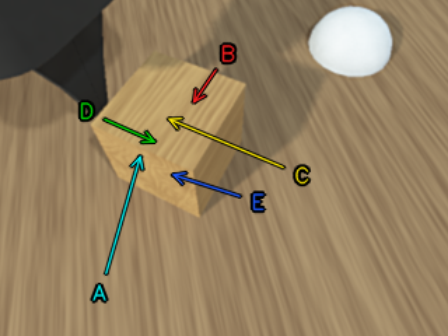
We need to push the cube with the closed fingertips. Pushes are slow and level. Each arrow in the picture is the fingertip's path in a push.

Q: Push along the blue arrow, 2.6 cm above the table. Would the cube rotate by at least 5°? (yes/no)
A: yes

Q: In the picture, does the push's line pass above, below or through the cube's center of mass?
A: Below it
